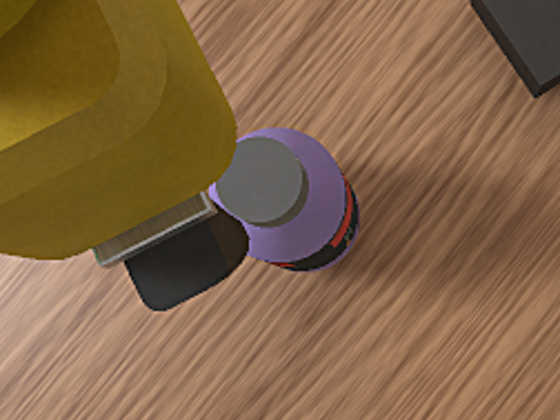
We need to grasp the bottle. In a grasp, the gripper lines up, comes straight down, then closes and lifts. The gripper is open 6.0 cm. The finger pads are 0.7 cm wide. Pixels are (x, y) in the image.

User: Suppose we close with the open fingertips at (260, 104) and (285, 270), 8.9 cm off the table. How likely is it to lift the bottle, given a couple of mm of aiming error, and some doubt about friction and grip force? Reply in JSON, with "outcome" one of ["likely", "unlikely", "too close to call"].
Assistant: {"outcome": "likely"}
